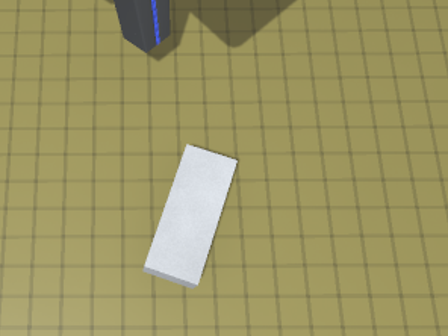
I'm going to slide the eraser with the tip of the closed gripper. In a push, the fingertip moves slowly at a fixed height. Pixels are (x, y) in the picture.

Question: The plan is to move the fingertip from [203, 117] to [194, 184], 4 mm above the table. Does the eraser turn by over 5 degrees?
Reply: No
